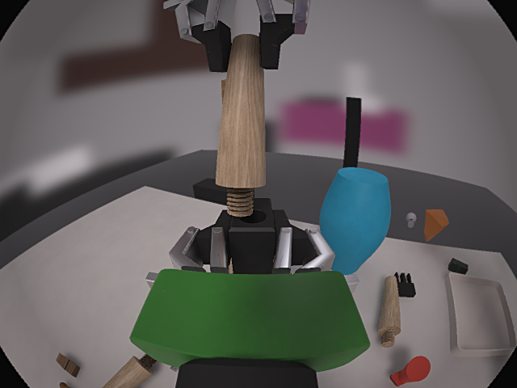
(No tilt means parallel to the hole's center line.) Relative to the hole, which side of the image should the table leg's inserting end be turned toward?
Right

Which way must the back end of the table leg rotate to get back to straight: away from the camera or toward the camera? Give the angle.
Toward the camera, 10°

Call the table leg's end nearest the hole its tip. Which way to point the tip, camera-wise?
Away from the camera.

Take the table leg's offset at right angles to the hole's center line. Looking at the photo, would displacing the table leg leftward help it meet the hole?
No

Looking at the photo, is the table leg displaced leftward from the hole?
Yes
